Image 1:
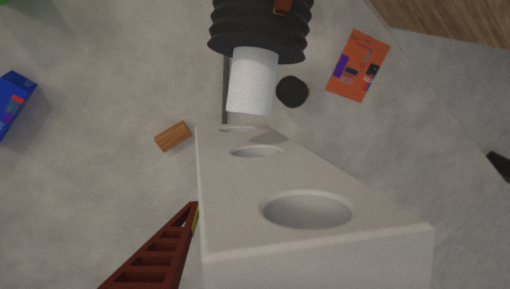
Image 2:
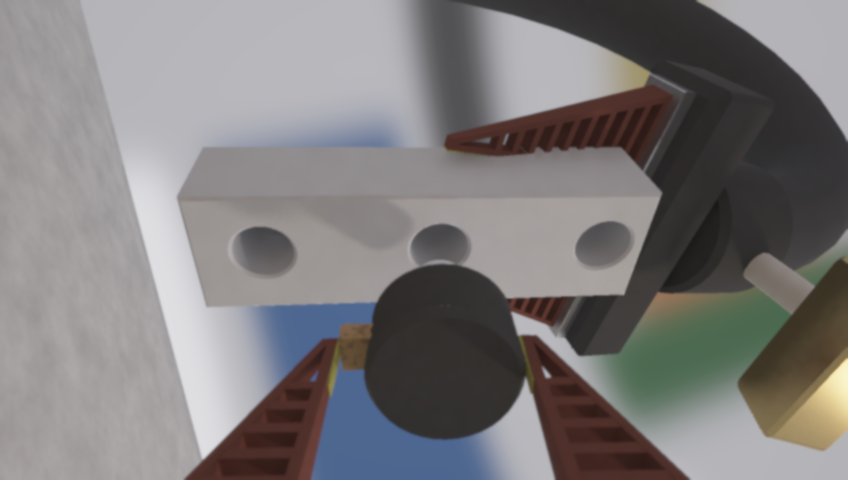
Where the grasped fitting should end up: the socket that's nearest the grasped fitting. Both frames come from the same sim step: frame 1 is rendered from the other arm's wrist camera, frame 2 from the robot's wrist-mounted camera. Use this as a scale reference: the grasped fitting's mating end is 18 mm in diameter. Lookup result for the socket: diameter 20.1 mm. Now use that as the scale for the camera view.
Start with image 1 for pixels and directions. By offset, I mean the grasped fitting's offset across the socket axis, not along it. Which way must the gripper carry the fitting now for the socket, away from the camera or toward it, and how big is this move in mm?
Toward the camera, 1 mm.

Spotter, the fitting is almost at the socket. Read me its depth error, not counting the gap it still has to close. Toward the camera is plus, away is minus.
-1 mm

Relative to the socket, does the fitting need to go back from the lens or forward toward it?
Forward toward the lens, 1 mm.

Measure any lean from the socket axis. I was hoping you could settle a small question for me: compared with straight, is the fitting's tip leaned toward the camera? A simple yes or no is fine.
Yes

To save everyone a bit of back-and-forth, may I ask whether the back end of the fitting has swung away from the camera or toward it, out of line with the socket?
Away

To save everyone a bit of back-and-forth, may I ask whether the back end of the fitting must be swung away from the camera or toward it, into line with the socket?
Toward

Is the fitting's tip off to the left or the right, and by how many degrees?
The left, 11°

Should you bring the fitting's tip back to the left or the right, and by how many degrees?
The right, 11°

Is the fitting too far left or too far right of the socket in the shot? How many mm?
Left, 3 mm
